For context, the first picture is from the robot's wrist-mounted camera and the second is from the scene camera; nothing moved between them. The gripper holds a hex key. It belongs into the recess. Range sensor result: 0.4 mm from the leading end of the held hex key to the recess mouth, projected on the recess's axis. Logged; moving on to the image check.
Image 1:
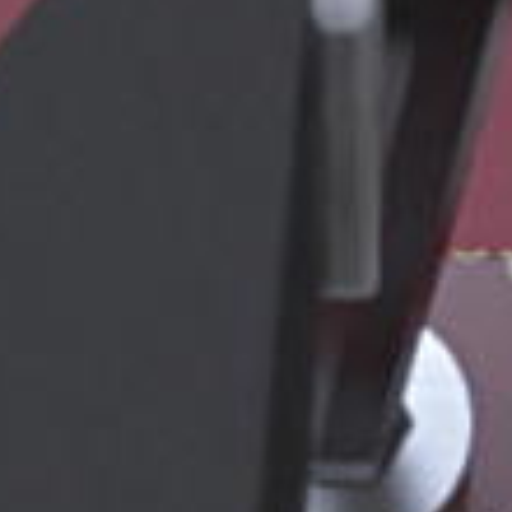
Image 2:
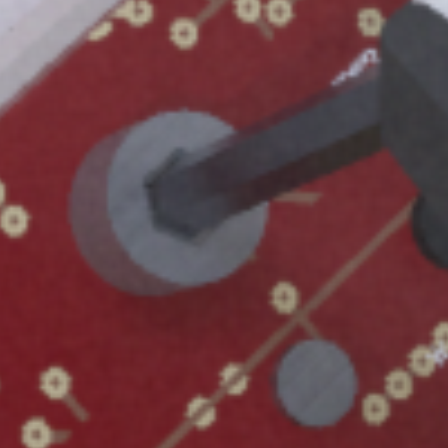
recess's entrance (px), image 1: (341, 422)
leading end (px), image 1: (342, 416)
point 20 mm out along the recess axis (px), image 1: (325, 224)
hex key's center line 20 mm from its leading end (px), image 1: (392, 220)
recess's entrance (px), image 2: (187, 197)
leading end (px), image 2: (190, 194)
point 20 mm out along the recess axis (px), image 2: (311, 153)
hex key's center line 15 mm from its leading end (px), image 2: (301, 143)
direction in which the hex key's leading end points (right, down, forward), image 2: [-0.48, 0.32, 0.82]
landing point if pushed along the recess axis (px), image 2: (187, 195)
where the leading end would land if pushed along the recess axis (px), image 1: (342, 420)
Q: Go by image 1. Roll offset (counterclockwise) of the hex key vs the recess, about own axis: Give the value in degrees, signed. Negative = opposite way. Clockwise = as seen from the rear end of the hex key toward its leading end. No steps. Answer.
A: 1
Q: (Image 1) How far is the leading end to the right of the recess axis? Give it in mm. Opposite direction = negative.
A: 0.1
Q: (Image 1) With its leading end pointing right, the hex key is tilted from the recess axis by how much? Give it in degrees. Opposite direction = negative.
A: -7
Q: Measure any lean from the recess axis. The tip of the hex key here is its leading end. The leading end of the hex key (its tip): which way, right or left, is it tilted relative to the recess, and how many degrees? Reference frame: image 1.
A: Left, 7°
